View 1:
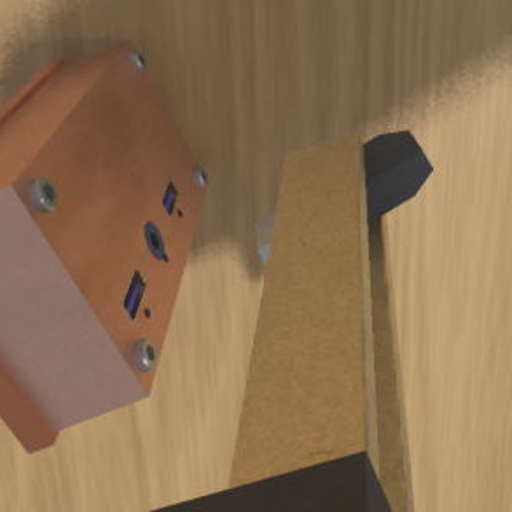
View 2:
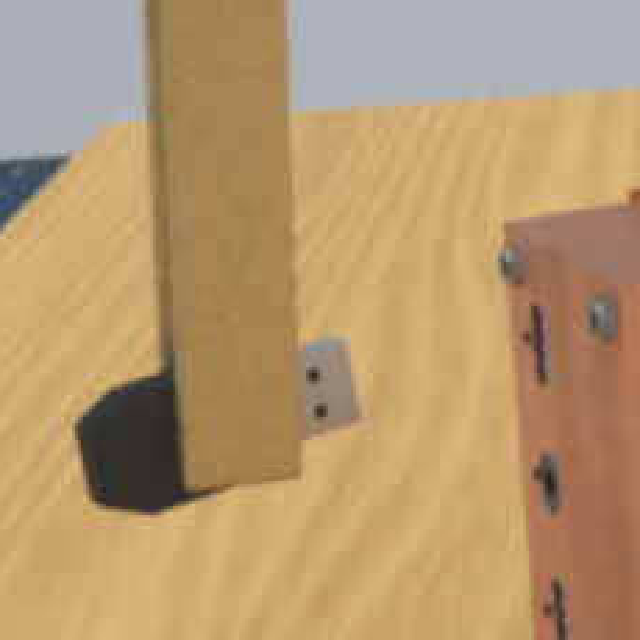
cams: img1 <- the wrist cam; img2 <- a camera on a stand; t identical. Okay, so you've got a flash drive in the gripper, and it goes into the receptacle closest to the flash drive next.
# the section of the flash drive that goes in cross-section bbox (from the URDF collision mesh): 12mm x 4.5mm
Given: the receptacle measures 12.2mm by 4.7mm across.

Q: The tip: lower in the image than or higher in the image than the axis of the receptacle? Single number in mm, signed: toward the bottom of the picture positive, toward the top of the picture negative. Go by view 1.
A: 0.0
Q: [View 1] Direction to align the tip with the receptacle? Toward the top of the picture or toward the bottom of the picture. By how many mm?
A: 0.0 mm
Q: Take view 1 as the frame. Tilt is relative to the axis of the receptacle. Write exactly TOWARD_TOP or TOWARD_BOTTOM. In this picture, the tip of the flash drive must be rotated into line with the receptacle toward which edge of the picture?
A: TOWARD_TOP
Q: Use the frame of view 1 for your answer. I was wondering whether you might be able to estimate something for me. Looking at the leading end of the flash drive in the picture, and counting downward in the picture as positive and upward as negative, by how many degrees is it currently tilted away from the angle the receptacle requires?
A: +10°
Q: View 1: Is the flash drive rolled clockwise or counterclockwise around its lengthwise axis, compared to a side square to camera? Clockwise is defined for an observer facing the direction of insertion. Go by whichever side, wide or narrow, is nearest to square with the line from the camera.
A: Counterclockwise
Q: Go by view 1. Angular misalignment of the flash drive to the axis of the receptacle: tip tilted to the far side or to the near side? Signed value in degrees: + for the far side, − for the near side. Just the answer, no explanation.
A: -2
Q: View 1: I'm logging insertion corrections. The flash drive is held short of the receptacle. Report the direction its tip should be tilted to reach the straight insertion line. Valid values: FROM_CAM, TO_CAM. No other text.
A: FROM_CAM
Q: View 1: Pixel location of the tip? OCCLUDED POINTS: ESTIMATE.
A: (261, 245)
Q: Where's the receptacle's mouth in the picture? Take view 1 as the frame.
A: (134, 294)
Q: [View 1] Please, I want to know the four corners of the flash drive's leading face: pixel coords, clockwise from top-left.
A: (254, 223), (265, 239), (269, 268), (256, 252)
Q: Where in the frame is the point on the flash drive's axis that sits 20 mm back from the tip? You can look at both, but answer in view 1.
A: (345, 194)
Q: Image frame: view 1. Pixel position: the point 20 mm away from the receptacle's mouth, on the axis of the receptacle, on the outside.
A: (224, 260)
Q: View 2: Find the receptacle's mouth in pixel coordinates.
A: (539, 345)
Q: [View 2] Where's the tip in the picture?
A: (348, 377)
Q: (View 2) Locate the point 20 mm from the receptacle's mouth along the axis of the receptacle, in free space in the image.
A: (404, 368)
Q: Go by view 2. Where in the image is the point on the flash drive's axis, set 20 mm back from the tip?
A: (214, 423)
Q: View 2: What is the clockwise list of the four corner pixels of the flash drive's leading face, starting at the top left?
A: (333, 334), (346, 340), (363, 421), (350, 415)
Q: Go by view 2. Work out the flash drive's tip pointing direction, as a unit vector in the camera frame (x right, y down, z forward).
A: [0.82, -0.24, 0.52]
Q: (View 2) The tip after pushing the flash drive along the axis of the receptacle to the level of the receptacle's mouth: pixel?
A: (539, 345)
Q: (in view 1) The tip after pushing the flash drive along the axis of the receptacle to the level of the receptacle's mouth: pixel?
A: (134, 294)
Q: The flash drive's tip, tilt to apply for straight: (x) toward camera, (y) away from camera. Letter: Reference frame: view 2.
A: x
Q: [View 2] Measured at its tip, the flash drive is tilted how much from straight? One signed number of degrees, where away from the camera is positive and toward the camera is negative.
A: +6°
